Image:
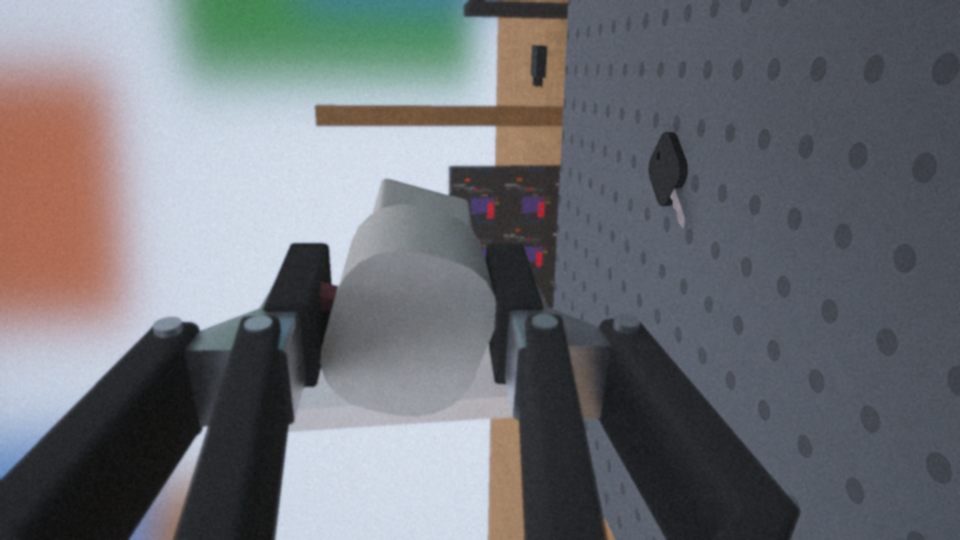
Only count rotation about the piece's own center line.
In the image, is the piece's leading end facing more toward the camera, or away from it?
Away
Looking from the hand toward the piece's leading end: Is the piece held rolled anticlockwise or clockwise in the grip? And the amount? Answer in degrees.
16.0 degrees clockwise
